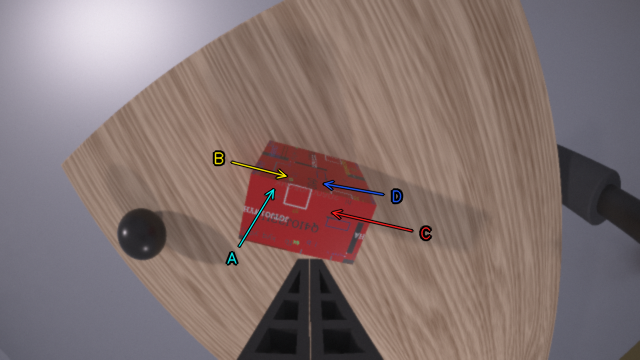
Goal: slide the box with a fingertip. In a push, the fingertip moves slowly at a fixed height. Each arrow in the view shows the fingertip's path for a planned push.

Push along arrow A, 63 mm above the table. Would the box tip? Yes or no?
No
